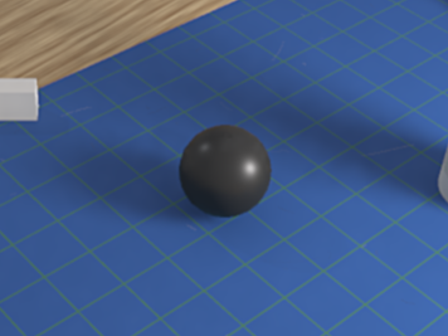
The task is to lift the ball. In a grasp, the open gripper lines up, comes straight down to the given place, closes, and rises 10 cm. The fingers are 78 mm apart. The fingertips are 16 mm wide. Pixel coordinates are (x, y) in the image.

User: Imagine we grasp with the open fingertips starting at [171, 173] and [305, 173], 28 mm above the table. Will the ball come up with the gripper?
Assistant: Yes
